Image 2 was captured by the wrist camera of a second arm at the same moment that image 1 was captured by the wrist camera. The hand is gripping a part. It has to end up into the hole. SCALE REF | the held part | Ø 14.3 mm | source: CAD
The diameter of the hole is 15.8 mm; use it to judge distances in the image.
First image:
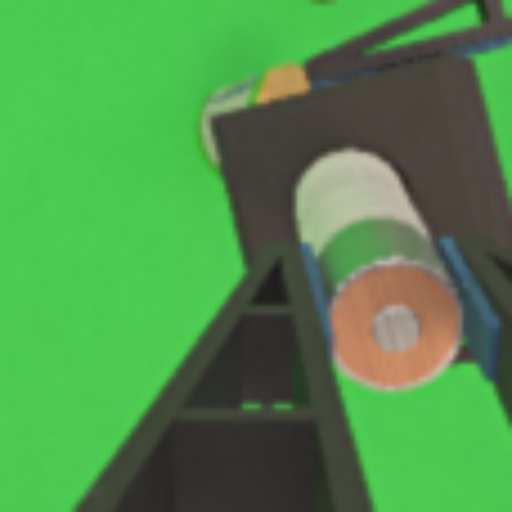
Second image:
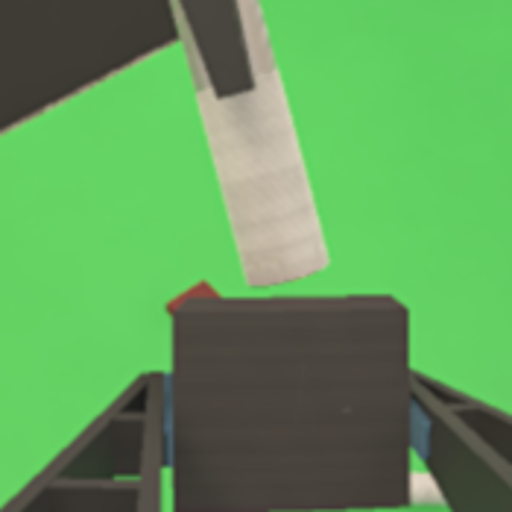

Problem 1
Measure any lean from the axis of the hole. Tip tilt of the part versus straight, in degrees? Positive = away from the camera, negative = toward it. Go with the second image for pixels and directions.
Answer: +14.6°

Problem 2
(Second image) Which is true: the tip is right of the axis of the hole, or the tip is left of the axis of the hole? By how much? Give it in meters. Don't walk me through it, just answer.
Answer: right, 0.001 m
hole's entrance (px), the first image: (354, 206)
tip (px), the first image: (349, 202)
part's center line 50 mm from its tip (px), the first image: (395, 327)
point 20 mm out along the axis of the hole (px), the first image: (324, 215)
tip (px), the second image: (288, 274)
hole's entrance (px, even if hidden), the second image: (284, 300)
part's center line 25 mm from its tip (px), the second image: (250, 130)
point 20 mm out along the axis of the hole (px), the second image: (282, 182)
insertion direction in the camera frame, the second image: [0.00, 0.97, -0.26]
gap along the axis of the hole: 0.004 m
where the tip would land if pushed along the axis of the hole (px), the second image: (288, 300)
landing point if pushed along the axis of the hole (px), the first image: (355, 201)
